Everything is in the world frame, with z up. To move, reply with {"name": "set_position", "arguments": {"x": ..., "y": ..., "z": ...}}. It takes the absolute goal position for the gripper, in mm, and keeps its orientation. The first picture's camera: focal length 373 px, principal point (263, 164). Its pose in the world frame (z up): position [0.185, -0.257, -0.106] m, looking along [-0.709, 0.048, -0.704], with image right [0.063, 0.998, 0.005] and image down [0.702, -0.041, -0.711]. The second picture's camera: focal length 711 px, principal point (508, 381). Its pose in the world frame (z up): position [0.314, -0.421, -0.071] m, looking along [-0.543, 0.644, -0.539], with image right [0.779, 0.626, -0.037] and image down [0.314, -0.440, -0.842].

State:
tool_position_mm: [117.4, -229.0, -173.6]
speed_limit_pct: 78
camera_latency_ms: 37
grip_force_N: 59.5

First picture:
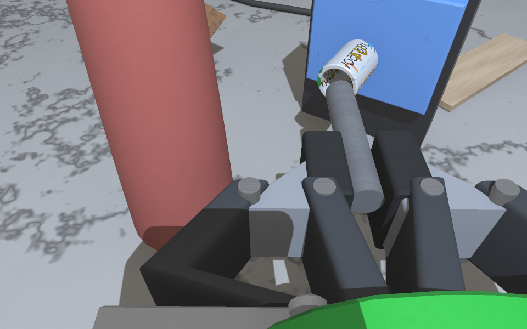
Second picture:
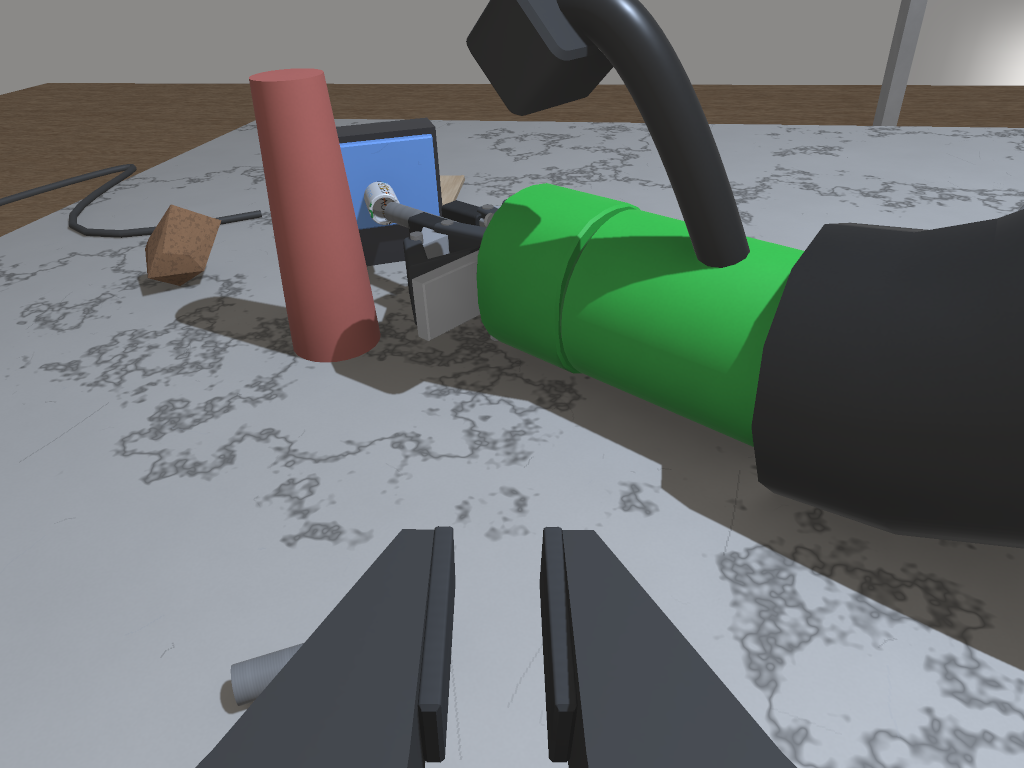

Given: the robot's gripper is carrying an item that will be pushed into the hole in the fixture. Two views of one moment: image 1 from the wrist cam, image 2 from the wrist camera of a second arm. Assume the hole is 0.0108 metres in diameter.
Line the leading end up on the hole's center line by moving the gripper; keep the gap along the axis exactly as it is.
{"name": "set_position", "arguments": {"x": 116.0, "y": -231.0, "z": -173.6}}
